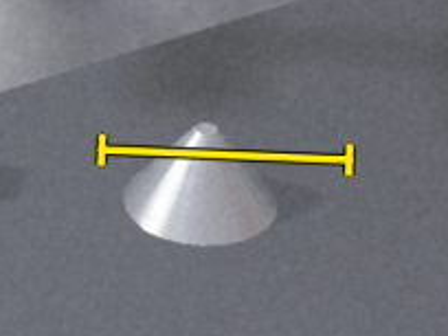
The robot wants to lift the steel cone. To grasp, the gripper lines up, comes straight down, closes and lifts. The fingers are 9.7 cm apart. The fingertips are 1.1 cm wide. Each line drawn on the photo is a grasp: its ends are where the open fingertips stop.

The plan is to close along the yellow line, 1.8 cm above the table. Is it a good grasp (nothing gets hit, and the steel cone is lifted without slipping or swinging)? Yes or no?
No
